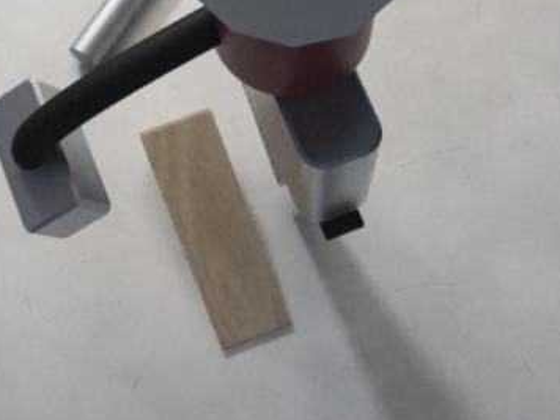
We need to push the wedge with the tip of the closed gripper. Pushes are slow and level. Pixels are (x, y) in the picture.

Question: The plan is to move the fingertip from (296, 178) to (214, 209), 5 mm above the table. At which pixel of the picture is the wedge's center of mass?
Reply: (206, 206)

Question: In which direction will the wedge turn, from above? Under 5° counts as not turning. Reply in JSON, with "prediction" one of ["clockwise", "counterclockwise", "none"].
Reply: {"prediction": "none"}
